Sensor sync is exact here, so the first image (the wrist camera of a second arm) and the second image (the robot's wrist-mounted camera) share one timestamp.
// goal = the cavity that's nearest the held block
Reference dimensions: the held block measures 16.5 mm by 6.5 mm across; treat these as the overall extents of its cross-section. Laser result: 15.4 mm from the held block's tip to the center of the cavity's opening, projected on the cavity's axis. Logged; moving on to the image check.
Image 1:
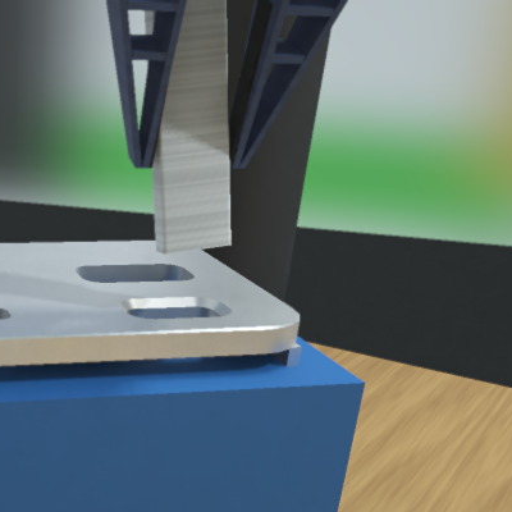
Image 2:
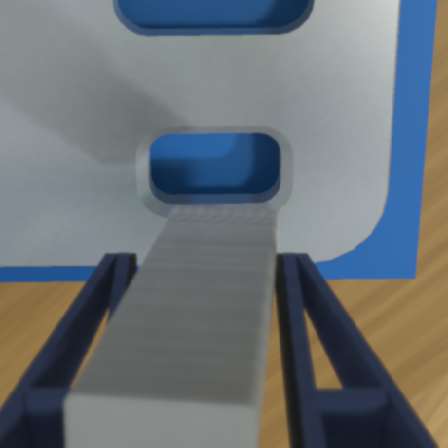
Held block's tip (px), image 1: (193,247)
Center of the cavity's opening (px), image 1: (175,307)
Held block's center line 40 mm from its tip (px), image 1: (187,60)
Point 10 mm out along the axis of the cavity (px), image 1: (179,266)
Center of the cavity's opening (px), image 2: (214,172)
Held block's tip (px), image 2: (225,228)
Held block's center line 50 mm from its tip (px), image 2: (174,388)
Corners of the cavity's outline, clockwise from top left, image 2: (146,137), (282,136), (281,207), (148,208)
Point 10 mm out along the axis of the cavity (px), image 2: (215,194)
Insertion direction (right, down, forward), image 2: [0.00, -0.33, 0.94]
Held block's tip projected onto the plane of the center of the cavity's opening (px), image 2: (223,192)
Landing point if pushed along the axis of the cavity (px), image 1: (185,311)
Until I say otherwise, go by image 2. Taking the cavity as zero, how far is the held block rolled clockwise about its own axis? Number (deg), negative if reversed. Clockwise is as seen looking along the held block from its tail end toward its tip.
1
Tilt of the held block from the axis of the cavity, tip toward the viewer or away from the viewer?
Away
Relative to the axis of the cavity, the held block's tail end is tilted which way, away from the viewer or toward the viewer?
Toward
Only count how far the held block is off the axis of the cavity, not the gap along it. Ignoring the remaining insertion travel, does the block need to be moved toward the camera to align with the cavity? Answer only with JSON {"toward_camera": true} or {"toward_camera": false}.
{"toward_camera": true}
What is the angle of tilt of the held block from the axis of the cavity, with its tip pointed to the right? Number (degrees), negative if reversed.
6
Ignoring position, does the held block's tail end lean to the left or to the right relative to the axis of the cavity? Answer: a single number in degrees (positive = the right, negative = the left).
-6
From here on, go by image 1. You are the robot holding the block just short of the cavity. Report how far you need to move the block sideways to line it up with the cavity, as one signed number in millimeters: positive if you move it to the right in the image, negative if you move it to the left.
-2.6 mm
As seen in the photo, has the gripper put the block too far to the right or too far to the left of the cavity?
It has put it too far to the right.
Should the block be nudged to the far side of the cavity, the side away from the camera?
Yes
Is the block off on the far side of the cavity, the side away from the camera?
No
